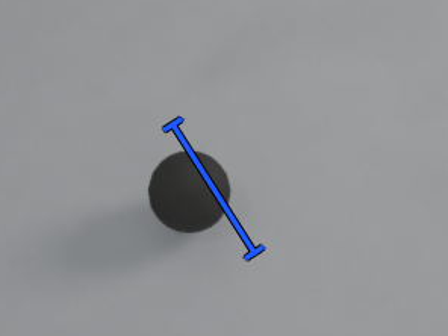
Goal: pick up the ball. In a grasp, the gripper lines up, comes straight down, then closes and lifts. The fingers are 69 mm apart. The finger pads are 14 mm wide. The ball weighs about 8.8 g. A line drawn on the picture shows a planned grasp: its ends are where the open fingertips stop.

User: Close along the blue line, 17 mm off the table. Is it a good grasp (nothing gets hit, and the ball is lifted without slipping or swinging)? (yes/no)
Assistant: yes
